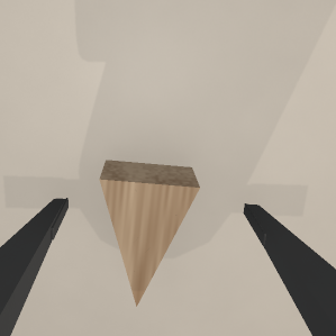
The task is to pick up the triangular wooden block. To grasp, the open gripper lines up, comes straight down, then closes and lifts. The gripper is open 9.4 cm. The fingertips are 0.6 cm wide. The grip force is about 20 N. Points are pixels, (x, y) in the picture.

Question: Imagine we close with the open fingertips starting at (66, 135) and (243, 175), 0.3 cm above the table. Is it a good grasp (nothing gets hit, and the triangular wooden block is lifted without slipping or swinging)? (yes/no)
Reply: no
